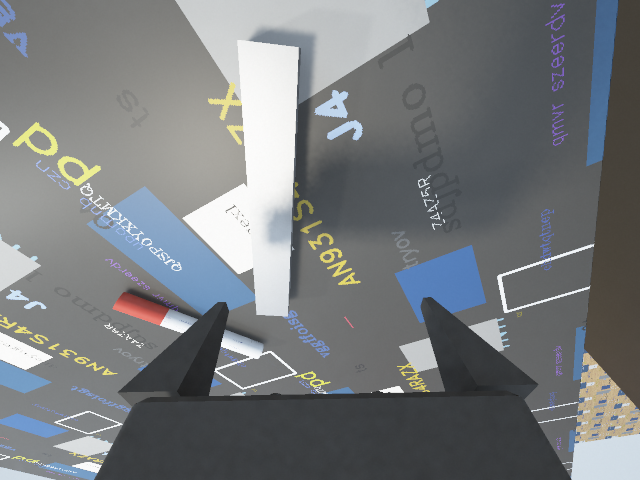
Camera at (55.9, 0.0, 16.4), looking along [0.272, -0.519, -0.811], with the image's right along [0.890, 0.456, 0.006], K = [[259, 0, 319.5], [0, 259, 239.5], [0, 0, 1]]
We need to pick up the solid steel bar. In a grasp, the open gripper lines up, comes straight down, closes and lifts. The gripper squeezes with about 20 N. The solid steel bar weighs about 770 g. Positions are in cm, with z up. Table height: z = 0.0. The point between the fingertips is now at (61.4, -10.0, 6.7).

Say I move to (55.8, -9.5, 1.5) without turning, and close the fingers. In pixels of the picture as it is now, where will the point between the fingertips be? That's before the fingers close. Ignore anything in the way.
(249, 211)

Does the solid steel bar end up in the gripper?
Yes.

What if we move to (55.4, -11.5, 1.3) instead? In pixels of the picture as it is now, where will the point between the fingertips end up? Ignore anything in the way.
(235, 230)

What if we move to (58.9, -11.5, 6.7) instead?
(272, 306)

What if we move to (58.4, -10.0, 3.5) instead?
(280, 249)

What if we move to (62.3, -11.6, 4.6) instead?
(324, 298)
